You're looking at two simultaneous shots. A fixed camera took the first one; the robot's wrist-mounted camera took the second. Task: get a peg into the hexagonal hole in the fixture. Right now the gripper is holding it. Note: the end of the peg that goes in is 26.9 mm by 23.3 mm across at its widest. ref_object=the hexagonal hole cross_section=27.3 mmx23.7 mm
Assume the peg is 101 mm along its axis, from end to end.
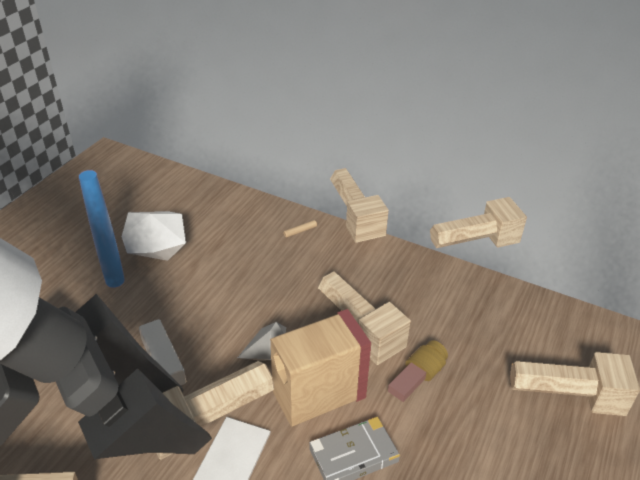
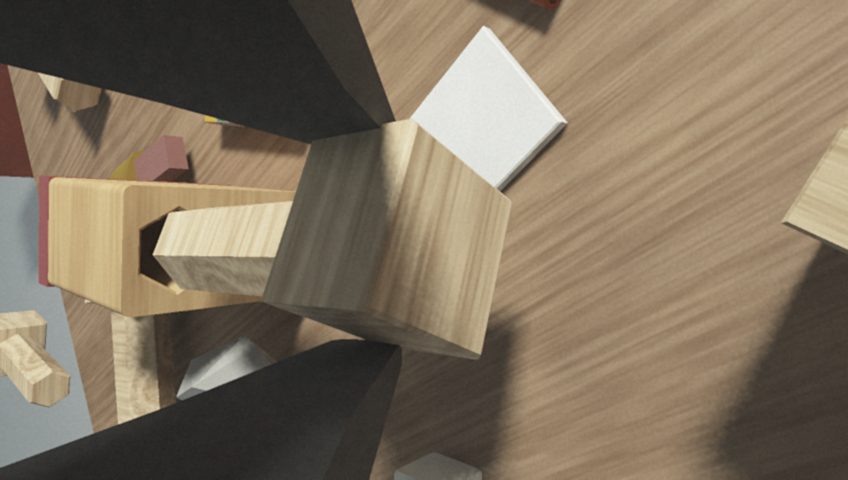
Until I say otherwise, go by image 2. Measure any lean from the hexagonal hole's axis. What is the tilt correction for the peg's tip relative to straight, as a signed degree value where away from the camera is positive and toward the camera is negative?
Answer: -1.6°

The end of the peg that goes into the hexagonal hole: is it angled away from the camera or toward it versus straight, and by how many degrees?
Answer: Away from the camera, 1.6°

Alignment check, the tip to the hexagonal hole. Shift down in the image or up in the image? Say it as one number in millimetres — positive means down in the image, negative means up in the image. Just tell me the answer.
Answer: +2.0

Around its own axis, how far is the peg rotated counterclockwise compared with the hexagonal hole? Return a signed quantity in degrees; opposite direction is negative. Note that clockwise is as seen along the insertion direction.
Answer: -23.0

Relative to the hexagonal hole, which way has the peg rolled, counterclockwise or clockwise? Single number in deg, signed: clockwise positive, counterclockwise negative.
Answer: +23.0

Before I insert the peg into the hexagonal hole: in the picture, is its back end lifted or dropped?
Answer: Lifted

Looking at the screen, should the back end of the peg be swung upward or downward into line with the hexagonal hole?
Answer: downward

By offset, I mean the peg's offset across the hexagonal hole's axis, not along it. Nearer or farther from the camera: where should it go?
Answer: farther

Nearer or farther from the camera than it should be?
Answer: nearer

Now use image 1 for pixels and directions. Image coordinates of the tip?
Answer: (267, 374)

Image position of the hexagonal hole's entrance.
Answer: (280, 368)

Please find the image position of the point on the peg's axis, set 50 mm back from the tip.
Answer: (211, 402)

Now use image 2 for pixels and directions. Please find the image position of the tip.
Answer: (193, 247)

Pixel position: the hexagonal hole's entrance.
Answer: (178, 250)

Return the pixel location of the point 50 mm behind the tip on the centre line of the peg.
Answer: (293, 247)

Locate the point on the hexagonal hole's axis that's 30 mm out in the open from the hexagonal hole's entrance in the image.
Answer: (228, 262)

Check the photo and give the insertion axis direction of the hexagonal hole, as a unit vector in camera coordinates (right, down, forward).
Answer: [-0.76, -0.10, 0.64]

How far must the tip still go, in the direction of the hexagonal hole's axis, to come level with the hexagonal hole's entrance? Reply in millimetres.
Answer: 13.0 mm

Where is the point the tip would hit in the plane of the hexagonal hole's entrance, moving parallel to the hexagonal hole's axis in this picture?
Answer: (173, 243)

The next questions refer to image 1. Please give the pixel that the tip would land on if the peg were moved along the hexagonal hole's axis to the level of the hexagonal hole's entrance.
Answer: (281, 369)
